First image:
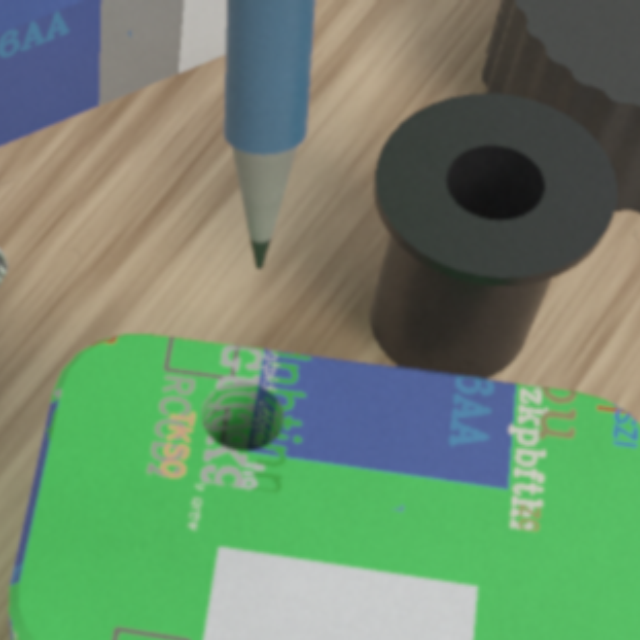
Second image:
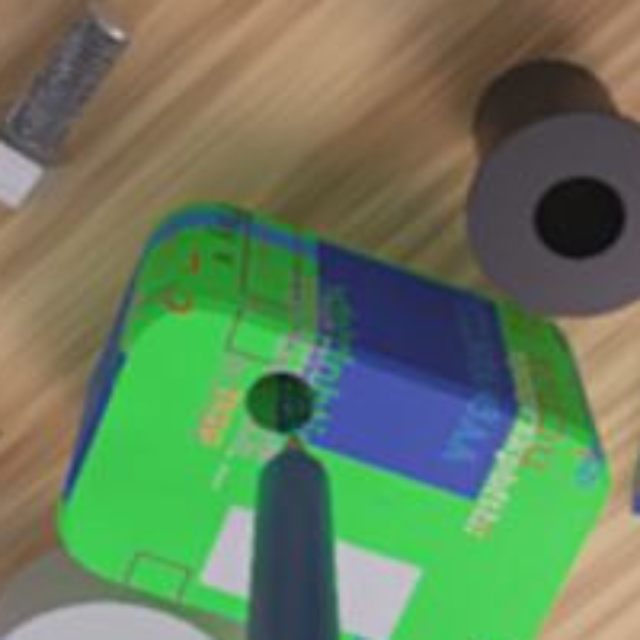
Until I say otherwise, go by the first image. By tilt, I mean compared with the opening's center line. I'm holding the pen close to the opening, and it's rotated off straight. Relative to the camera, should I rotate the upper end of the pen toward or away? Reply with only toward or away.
toward
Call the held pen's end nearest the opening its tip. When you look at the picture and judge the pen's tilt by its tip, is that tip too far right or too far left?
The tip is too far right.
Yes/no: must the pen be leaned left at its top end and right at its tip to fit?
no
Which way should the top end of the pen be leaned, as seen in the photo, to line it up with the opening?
Right
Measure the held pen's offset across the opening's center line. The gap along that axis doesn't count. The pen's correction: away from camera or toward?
Toward the camera.
